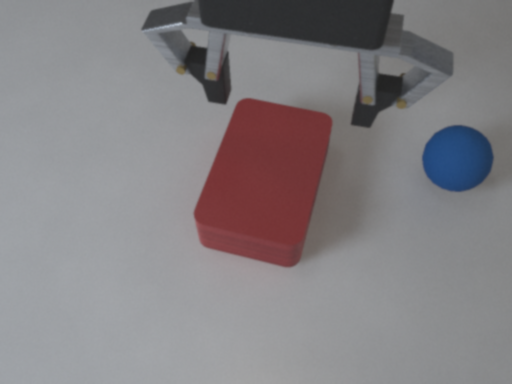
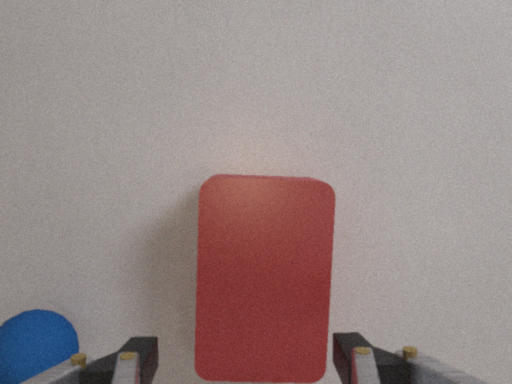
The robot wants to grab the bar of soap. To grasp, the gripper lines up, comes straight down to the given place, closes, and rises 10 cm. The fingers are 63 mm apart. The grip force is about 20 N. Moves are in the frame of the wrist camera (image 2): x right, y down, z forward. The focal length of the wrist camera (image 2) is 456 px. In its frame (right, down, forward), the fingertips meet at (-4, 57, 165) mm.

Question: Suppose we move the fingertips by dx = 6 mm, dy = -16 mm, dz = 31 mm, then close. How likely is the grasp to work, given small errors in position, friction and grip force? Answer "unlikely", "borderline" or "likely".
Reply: borderline

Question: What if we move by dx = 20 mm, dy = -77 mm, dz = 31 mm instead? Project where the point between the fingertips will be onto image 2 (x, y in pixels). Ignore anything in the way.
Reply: (293, 146)

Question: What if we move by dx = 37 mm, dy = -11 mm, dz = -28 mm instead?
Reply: (367, 344)

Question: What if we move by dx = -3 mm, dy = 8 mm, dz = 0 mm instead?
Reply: (237, 370)

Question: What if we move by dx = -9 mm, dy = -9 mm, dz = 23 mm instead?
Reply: (226, 308)

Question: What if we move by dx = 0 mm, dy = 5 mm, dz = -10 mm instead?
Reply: (245, 374)

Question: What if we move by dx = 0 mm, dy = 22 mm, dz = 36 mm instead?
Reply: (247, 372)
